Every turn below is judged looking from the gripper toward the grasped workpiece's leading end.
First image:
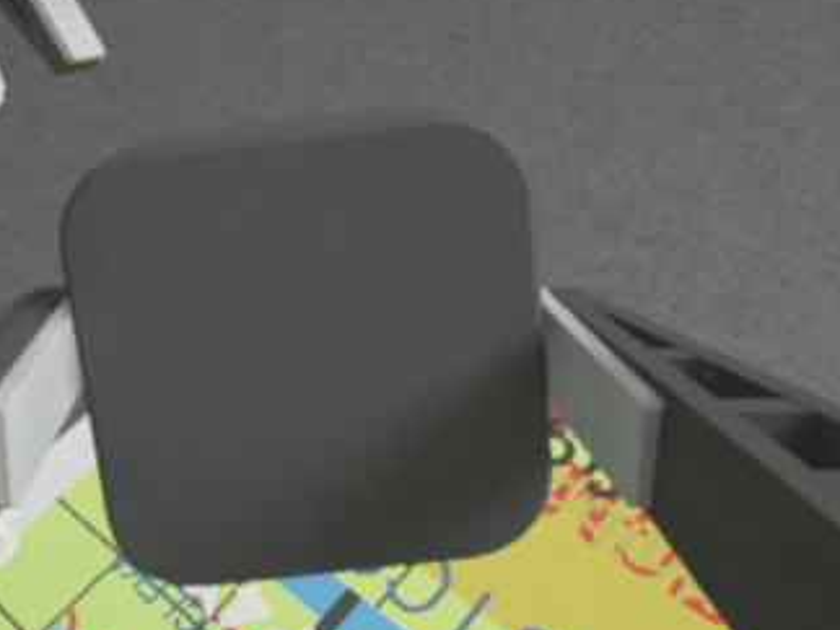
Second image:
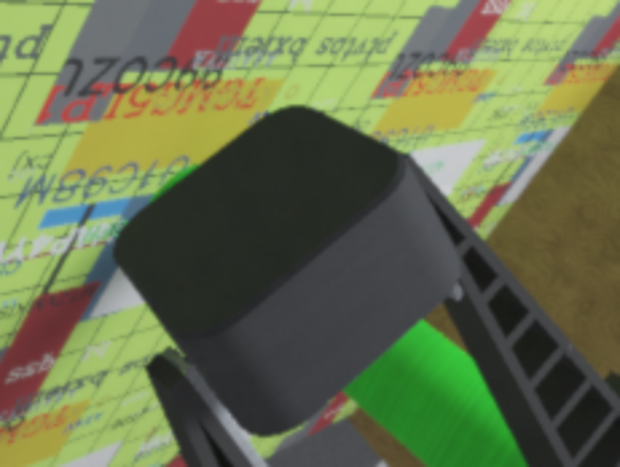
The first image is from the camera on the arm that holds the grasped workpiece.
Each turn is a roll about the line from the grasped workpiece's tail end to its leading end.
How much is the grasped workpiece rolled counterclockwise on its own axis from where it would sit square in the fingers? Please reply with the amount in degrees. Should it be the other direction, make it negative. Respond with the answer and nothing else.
7

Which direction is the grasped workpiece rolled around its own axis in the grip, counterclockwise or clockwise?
Counterclockwise

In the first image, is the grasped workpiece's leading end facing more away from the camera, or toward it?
Away

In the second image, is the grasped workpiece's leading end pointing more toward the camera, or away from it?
Toward
